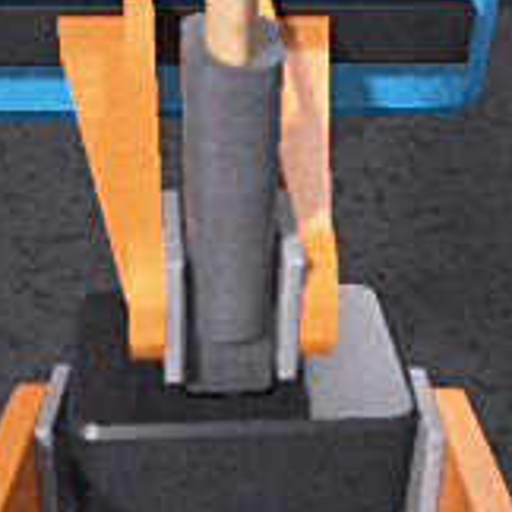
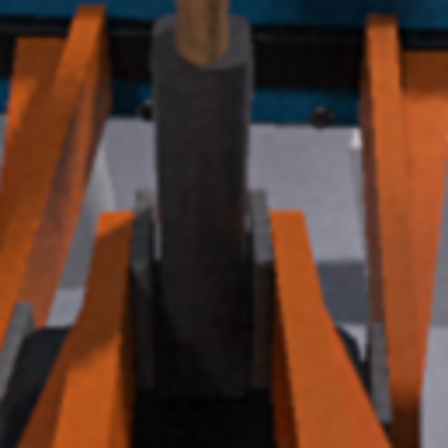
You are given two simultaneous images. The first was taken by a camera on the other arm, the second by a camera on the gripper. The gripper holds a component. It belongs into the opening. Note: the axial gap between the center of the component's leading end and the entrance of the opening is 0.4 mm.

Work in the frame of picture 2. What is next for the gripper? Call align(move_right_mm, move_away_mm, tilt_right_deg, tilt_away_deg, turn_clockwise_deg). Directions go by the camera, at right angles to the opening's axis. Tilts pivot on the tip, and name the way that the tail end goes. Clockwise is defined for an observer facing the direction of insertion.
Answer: align(0.0, 0.1, 0, 0, 0)
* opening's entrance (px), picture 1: [226, 368]
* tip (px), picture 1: [226, 365]
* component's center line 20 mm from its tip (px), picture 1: [228, 224]
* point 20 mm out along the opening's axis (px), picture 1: [229, 228]
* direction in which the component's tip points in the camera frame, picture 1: [-0.02, 0.82, 0.57]
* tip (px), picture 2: [202, 371]
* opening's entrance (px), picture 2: [202, 373]
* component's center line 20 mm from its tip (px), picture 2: [202, 222]
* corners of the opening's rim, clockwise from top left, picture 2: [156, 346], [248, 345], [252, 403], [153, 403]
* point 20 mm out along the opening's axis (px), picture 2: [201, 225]
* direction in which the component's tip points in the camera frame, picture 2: [0.01, 0.91, 0.42]
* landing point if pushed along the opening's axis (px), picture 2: [202, 374]
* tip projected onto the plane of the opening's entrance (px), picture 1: [226, 368]
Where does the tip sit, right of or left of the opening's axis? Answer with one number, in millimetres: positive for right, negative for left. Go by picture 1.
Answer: 0
